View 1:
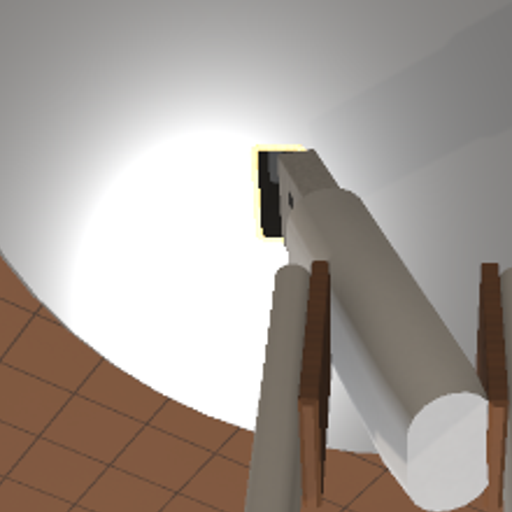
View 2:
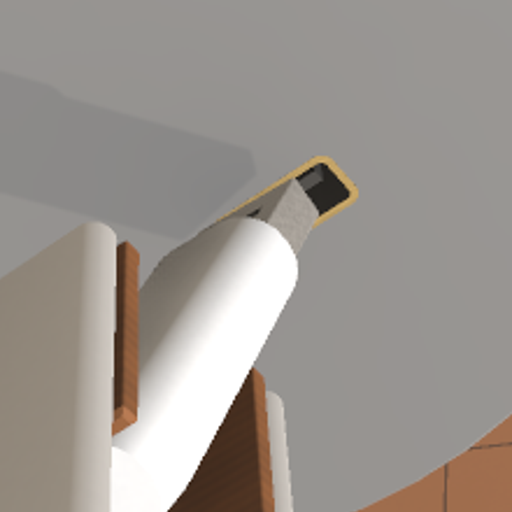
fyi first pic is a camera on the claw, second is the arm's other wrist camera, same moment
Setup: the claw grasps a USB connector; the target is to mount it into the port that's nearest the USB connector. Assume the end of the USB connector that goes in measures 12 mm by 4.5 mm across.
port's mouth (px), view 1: (281, 194)
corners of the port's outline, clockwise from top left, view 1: (256, 149), (301, 149), (304, 237), (261, 237)
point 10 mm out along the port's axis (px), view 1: (274, 243)
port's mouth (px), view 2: (285, 211)
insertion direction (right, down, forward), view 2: [-0.02, -0.59, 0.81]
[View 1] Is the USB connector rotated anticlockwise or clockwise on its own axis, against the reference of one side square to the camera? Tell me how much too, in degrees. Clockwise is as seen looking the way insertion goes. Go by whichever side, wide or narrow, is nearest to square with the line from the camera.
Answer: clockwise, 24 degrees
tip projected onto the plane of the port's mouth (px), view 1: (299, 182)
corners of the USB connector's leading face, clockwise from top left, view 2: (197, 232), (294, 175), (321, 213), (223, 268)
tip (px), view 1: (298, 196)
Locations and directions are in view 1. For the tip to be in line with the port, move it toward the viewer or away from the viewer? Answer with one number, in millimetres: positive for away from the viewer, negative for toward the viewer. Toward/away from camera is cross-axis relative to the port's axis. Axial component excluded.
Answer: 2
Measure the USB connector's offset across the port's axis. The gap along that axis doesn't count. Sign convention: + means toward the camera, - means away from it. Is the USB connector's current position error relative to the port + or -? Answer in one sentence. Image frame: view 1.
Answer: The error is +.
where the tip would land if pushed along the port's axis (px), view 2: (256, 205)
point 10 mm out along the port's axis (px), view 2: (291, 271)
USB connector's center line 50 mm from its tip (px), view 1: (443, 440)
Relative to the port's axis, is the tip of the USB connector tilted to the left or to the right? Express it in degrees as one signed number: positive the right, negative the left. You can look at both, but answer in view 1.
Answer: -18
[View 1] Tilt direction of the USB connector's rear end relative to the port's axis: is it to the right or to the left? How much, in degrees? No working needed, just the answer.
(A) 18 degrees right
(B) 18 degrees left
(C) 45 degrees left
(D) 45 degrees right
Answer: A
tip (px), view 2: (258, 223)
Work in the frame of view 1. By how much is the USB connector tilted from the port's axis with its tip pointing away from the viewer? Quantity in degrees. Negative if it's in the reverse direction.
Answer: 10
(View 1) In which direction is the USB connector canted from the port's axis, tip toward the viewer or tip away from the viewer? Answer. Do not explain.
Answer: away
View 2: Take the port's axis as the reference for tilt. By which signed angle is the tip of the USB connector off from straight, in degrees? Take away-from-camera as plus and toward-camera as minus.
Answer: +13°
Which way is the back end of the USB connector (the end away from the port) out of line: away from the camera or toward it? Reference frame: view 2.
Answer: Toward it
